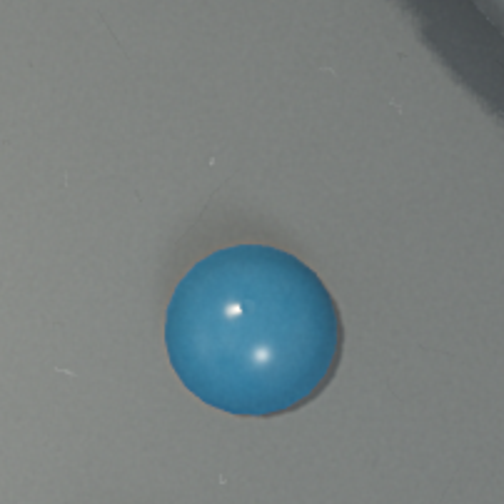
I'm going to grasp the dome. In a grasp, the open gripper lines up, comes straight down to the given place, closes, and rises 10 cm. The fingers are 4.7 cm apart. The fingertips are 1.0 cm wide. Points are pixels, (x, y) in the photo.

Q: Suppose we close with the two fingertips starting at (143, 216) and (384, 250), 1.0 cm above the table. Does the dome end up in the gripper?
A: No
